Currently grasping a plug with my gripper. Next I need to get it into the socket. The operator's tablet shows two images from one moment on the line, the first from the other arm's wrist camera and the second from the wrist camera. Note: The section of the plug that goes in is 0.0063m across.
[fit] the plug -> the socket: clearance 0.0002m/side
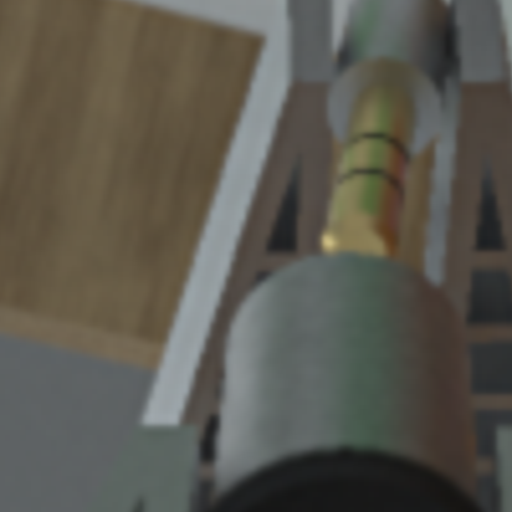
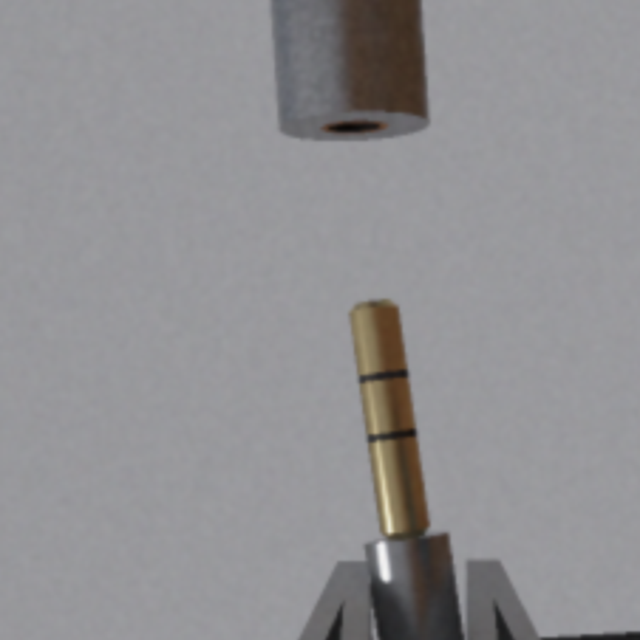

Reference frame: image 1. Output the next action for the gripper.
Swing the plug's back end 4 degrees left, pivoting on its tip. Shift the plug 0.8 mm left and 1.6 mm closer to the camera. Then push it straight in.
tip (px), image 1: [359, 250]
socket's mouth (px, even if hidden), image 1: [348, 360]
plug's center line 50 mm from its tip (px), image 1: [398, 31]
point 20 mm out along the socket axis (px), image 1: [349, 246]
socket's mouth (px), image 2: [354, 127]
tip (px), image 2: [372, 301]
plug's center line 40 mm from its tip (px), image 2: [417, 615]
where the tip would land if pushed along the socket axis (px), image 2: [360, 124]
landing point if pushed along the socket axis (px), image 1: [358, 378]
